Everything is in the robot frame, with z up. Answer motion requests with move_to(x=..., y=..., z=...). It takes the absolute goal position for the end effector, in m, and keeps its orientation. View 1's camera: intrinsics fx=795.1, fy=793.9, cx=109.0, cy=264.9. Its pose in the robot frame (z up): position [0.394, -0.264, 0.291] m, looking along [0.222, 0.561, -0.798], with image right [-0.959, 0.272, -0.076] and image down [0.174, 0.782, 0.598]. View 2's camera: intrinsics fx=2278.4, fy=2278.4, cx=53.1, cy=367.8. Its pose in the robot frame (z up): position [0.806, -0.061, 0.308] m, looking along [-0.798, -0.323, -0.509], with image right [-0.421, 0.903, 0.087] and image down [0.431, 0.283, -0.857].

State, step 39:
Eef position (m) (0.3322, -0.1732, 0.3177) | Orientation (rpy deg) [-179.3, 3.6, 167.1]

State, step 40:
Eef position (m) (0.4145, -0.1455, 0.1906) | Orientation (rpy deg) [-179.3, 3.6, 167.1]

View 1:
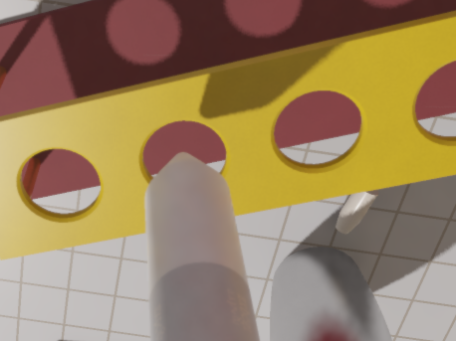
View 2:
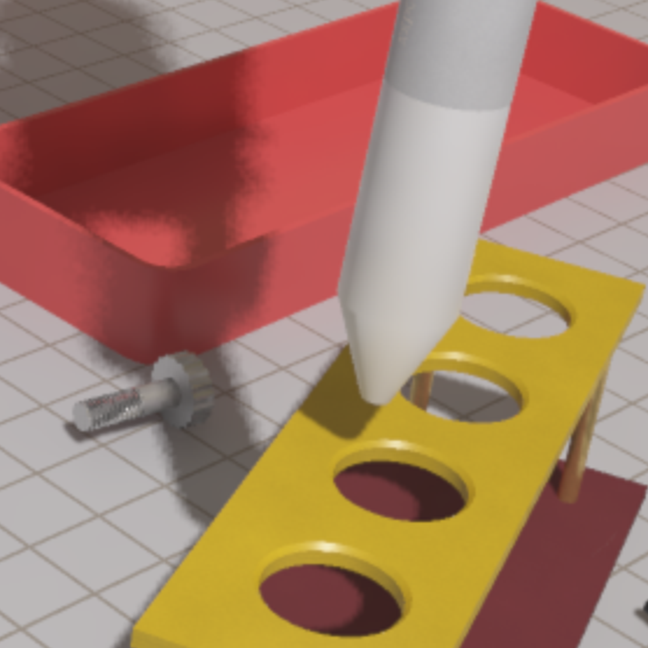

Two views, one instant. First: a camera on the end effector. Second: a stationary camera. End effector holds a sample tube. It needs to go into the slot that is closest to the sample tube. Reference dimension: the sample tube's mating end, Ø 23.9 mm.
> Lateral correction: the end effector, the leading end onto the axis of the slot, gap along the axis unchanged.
move_to(x=0.4159, y=-0.1370, z=0.1906)
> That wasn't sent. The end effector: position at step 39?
(0.3322, -0.1732, 0.3177)
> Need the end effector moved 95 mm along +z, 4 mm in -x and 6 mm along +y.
move_to(x=0.4105, y=-0.1395, z=0.2856)
